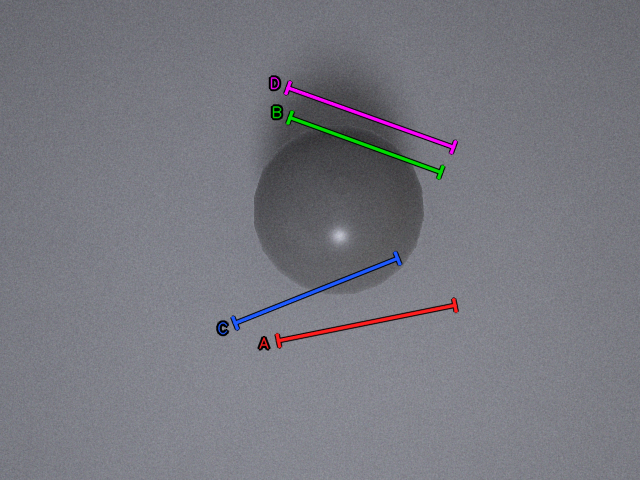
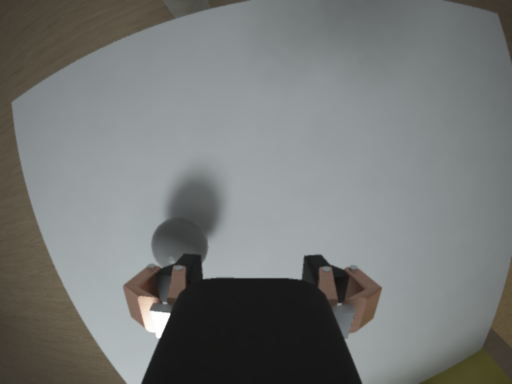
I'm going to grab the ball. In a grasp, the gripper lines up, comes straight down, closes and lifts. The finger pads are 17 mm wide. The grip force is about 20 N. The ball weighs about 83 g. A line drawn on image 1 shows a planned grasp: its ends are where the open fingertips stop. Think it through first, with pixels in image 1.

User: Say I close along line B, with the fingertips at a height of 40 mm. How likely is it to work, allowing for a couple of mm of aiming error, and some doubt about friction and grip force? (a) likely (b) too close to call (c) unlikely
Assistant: Open fingertips: [290, 117] and [440, 172]
Way in: clear.
The fingers overlap it by 19 mm from their tips.
They meet a corner or a slope.
That's too steep for friction to hold.
Answer: c
